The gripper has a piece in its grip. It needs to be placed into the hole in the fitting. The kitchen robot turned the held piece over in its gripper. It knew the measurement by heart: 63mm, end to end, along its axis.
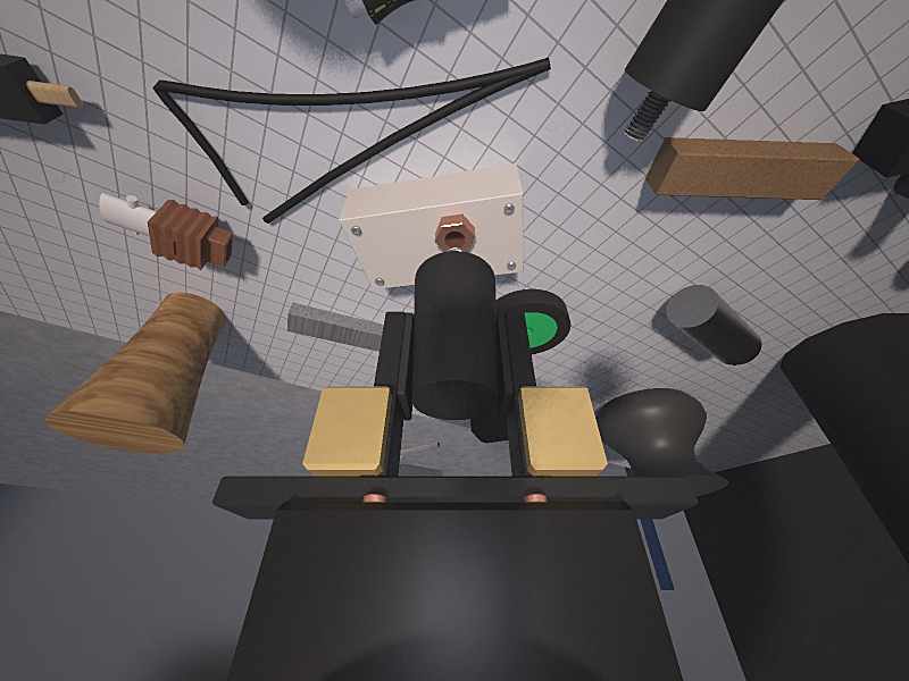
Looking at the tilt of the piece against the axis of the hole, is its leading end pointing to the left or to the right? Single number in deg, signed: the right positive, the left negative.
0

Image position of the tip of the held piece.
[455, 255]

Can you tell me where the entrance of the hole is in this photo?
[454, 240]

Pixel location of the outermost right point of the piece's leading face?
[464, 255]

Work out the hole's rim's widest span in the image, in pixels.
21

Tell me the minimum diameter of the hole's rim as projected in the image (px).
17

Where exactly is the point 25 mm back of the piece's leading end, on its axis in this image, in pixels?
[455, 302]

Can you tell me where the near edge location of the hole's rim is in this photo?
[454, 231]

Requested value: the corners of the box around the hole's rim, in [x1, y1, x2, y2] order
[444, 231, 465, 248]

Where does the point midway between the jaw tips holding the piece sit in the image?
[455, 329]

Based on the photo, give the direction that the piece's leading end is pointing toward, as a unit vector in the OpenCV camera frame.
[0.00, -0.78, 0.62]

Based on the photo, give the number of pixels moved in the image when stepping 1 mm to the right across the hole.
2.5

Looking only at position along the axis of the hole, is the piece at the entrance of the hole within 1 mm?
no

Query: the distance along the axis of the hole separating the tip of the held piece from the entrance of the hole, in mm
9

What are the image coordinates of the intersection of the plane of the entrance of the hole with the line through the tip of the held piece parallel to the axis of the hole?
[455, 240]

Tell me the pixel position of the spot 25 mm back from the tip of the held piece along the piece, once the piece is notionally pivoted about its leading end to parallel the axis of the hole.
[455, 302]
